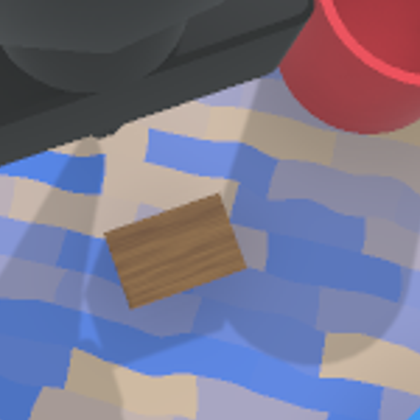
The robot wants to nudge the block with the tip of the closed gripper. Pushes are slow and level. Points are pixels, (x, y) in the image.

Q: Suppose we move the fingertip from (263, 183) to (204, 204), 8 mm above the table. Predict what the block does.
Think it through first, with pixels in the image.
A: In the image, it goes mostly left.
The center of mass is at (173, 252).
The push's line passes above the center of mass.
Pushing left, above the center of mass, turns it counterclockwise.
Answer: It slides, and turns counterclockwise by about 10° (seen from above).
